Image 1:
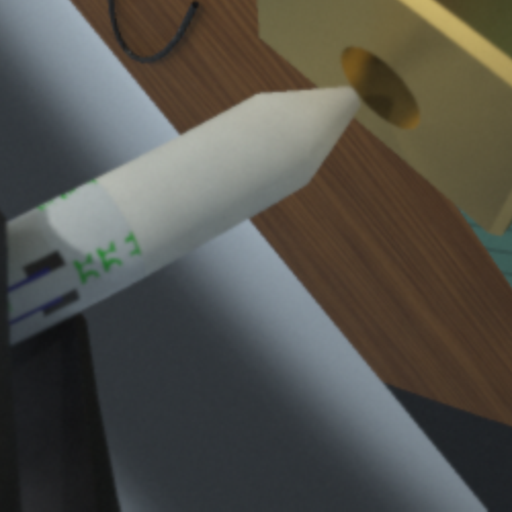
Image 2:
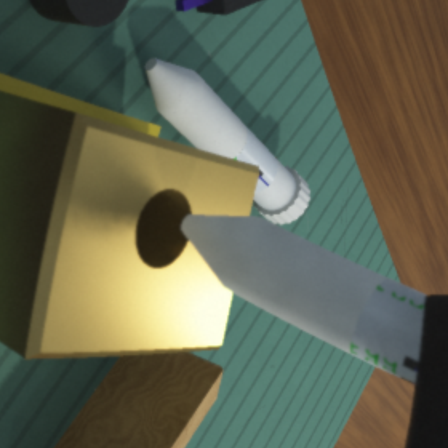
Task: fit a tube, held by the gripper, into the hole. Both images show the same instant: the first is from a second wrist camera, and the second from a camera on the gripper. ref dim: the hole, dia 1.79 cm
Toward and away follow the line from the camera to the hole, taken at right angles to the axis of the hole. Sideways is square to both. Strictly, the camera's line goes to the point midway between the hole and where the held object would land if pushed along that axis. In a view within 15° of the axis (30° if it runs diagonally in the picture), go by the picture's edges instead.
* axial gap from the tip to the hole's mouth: 3.4 mm
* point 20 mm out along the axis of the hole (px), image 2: (235, 253)
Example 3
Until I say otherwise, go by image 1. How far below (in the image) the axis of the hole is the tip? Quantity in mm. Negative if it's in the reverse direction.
-2.2
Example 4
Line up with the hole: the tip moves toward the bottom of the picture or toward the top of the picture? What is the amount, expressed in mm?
down, 2.2 mm
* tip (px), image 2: (187, 223)
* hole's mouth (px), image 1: (379, 88)
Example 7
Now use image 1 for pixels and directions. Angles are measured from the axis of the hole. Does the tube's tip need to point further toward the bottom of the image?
No
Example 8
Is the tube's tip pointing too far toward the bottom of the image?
Yes
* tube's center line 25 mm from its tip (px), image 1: (230, 168)
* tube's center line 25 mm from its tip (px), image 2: (282, 273)
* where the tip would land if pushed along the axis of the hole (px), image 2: (176, 219)
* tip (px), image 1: (351, 97)
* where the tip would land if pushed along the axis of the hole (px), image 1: (365, 84)
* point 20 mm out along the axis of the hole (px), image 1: (295, 169)
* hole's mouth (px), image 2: (164, 229)
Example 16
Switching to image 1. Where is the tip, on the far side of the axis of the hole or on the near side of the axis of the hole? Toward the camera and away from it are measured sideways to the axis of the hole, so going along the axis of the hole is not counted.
far side
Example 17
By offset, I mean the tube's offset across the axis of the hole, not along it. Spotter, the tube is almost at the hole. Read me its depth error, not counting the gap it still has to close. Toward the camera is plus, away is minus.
-3.3 mm
